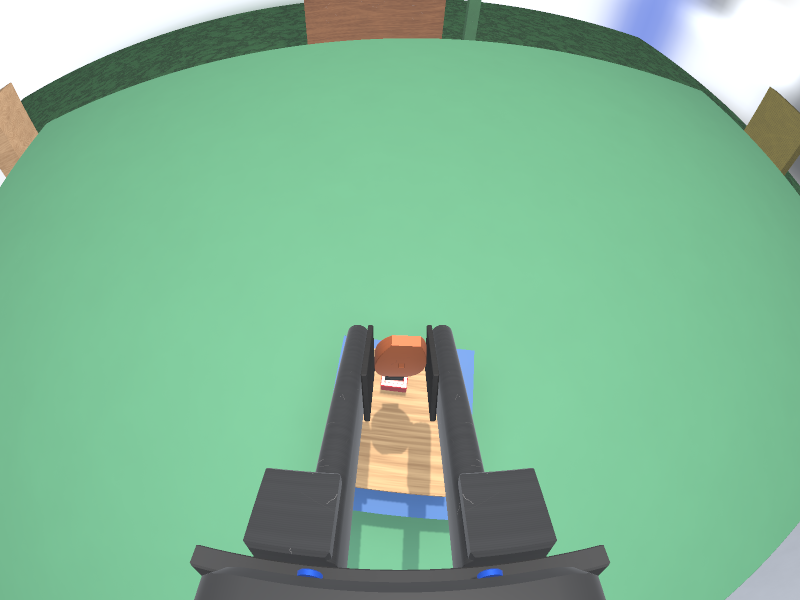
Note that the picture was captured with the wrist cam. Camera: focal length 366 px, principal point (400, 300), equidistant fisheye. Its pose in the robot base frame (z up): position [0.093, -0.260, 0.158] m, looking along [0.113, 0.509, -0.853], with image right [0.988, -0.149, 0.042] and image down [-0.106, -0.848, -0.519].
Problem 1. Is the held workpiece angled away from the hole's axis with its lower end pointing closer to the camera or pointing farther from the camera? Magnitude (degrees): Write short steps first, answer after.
If it were straight, the held workpiece would be seen about 19° from end-on
It's seen about 13° from end-on
Its upper end leans 19 - 13 = 6° closer to the camera, so its lower end points farther from the camera
Final answer: farther, 6°
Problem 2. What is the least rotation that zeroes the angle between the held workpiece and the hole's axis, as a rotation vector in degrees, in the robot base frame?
[-7, -2, 0]
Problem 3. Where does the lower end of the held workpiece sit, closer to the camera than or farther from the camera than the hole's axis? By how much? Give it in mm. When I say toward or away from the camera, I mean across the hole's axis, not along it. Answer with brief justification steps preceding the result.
Lower end at (393, 375), hole at (394, 378)
Gap along the axis ≈ 21.4 mm
Pushed straight in, it lands at (392, 388)
Its miss has a component of 10.1 px closer to the camera
Scale that way ≈ 1.64 px/mm
Offset = 10.1 / 1.64 = 6.2 mm
Final answer: closer, 6.2 mm
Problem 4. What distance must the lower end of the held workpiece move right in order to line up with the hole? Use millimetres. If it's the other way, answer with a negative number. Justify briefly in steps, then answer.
Lower end at (393, 375), hole at (394, 378)
Gap along the axis ≈ 21.4 mm
Pushed straight in, it lands at (392, 388)
Its miss has a component of 1.1 px left
Scale that way ≈ 1.74 px/mm
Offset = 1.1 / 1.74 = 0.6 mm
Final answer: 0.6
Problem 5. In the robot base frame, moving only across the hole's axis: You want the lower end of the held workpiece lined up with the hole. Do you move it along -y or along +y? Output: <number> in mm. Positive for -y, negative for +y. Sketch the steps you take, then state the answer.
Move right ≈ 0.6 mm, along [0.98, -0.22, 0.00]
Move farther from the camera ≈ 6.2 mm, along [0.22, 0.98, 0.00]
y: 0.6 × -0.22 + 6.2 × 0.98 = 5.9 mm
Final answer: -5.9
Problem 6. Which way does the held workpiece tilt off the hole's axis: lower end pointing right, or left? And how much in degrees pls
left, 4°
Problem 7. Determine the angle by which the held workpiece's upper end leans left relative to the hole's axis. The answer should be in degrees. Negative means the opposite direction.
-4
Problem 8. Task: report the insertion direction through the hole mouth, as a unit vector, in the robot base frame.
[0.00, 0.00, -1.00]
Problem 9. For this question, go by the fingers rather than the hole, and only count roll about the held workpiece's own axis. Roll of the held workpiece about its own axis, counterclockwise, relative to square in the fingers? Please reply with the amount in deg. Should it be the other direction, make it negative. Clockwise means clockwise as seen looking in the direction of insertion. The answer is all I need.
-1
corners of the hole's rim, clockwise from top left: (386, 372), (404, 374), (403, 384), (384, 381)
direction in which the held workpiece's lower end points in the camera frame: [-0.10, 0.41, 0.90]
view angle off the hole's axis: 19°
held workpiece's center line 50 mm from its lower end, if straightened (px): (397, 333)
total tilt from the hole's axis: 7°
